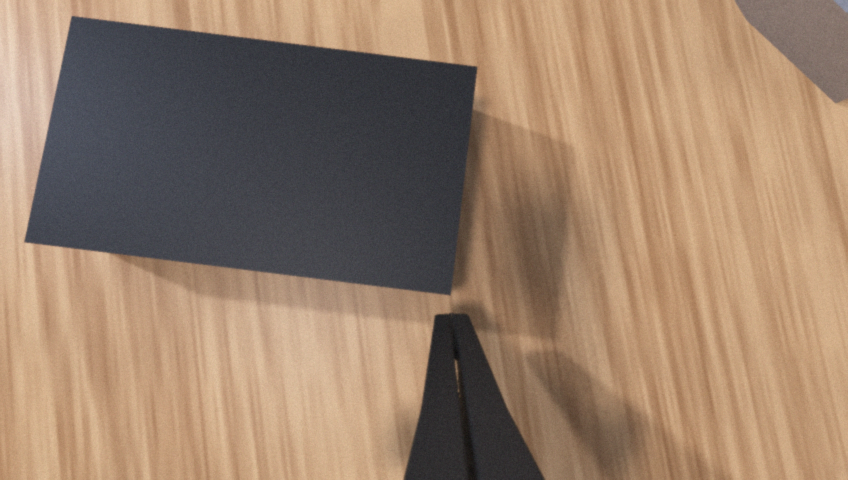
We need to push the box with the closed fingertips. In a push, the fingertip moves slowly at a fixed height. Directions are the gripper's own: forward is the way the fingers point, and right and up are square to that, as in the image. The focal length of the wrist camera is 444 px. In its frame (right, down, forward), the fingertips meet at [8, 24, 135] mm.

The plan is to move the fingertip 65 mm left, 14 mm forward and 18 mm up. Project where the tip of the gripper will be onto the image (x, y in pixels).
[239, 245]

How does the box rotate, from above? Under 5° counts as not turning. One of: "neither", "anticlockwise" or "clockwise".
neither
